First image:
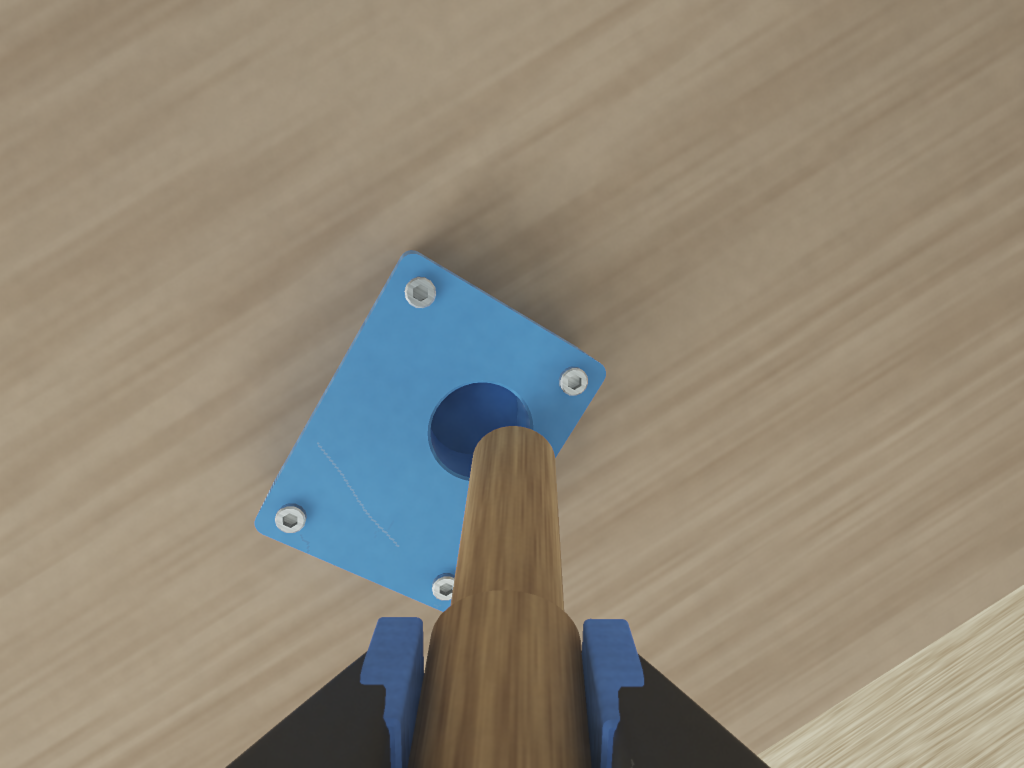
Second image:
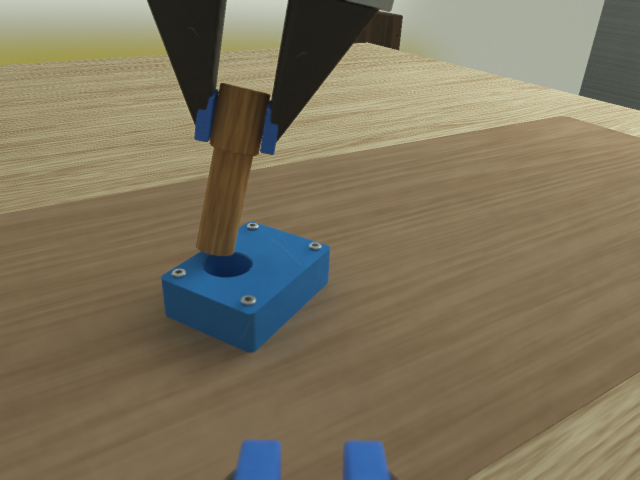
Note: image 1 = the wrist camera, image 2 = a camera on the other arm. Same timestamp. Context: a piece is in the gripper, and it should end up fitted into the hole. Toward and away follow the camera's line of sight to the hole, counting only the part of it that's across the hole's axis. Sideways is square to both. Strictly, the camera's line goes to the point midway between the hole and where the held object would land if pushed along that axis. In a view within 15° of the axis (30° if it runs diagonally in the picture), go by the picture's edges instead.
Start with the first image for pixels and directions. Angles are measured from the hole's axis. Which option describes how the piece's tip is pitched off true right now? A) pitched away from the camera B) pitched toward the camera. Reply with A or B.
B

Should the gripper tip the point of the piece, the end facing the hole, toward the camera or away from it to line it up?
Away from it

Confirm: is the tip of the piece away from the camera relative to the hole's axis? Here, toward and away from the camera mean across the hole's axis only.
Yes

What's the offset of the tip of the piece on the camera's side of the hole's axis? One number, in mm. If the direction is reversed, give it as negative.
-7

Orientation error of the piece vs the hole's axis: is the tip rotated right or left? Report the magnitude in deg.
Right, 15 degrees

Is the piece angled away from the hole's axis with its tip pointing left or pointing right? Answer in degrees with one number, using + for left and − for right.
-15
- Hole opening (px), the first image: (481, 432)
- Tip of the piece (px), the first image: (514, 461)
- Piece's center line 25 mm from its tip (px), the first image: (509, 554)
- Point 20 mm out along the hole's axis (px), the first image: (496, 471)
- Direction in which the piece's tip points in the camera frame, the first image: [0.03, -0.45, 0.89]
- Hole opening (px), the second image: (227, 264)
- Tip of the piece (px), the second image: (215, 249)
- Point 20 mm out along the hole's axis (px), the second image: (225, 219)
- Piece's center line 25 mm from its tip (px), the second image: (226, 190)
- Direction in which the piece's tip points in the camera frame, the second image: [-0.23, 0.94, 0.25]
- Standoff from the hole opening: 4 mm
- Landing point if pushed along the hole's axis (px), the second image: (215, 257)
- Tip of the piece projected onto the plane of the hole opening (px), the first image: (510, 454)

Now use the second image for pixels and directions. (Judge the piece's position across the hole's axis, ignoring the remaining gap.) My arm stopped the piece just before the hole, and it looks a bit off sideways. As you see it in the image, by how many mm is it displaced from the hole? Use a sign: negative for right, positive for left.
+5 mm

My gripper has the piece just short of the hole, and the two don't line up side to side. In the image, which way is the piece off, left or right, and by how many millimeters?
Left, 5 mm

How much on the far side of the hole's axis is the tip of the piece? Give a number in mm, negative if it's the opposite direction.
6

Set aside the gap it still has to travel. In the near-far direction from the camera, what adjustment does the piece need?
Move it nearer the camera.
